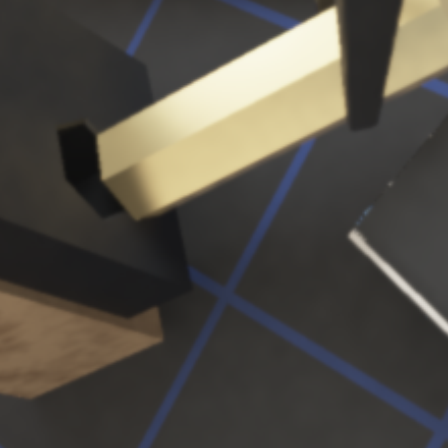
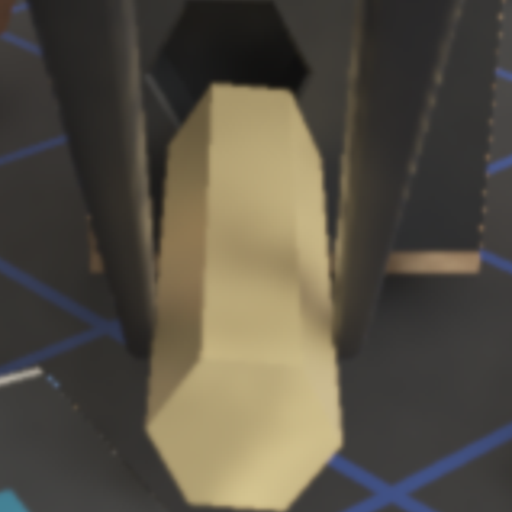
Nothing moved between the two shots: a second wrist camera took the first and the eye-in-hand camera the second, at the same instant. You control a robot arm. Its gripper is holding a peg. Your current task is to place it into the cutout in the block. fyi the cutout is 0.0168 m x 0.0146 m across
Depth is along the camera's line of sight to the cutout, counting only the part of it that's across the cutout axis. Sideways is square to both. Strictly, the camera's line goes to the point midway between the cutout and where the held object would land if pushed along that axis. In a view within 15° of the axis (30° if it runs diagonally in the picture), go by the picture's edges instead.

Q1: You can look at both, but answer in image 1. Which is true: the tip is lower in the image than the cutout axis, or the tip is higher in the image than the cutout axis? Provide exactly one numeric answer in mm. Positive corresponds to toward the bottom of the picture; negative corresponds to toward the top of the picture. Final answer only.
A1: 3.3
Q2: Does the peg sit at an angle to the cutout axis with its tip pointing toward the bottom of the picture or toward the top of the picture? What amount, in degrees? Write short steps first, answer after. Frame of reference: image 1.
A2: Tip at (129, 175)
50 mm back along its center line: (408, 31)
If it were straight, that would be at (408, 32)
The difference has a component of 0.1 px toward the top of the picture
At about 7.2 px/mm, that's 0.1 / 7.2 = 0.0 mm
Its tail end leans asin(0.0 / 50) = 0° that way
Answer: 0 degrees
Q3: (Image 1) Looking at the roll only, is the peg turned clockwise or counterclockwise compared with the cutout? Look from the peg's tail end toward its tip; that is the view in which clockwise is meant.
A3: Clockwise
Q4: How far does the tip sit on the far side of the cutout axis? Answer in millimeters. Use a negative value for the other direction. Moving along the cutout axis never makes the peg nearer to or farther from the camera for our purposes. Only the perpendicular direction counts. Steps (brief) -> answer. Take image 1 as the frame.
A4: Image 1: tip at (129, 175), cutout at (95, 169)
Image 2: tip at (245, 151), cutout at (229, 75)
Let g be the gap along the axis, d the offset away from image 1's camera, and s the offset downward in image 1
s ≈ 3.3 mm
In image 1 it looks 4.1 mm out along the axis: 0.86 g + 0.5 d - 0.01 s = 4.1
In image 2 it looks 1.9 mm across the axis (right is positive): 0.58 d - 0.81 s = 1.9
Solving: g = 0.2 mm, d = 7.9 mm
Answer: 7.9
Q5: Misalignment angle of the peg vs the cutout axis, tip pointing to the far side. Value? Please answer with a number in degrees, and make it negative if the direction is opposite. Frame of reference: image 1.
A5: 0
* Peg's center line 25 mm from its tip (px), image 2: (244, 258)
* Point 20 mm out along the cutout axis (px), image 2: (227, 153)
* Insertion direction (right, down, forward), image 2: [0.00, -0.64, 0.77]
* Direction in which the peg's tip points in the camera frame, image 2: [0.00, -0.64, 0.77]
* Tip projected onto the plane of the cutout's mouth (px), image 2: (245, 151)
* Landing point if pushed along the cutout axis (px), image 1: (128, 176)
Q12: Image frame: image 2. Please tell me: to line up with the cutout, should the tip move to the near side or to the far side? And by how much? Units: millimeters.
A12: 8.3 mm to the near side
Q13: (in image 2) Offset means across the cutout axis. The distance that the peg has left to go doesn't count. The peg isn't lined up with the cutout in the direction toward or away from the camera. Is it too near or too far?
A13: Too far
